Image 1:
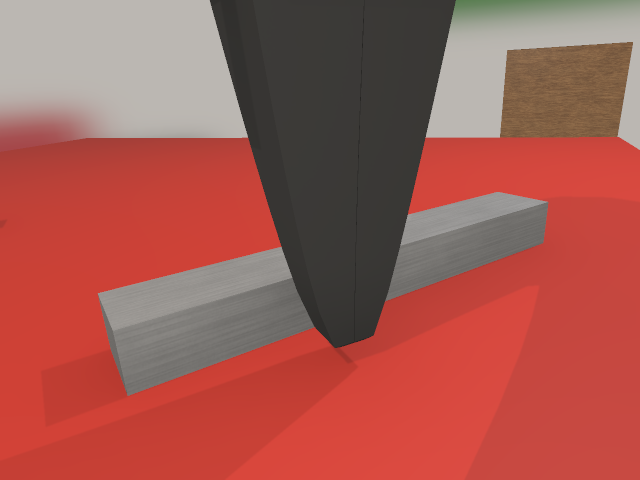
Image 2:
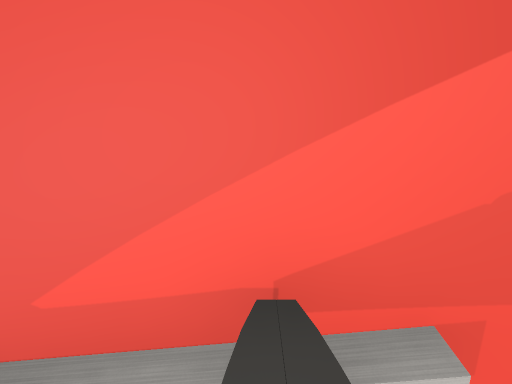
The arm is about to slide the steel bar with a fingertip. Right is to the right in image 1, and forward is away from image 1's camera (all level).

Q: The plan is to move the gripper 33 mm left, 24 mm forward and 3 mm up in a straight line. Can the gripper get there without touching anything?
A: No
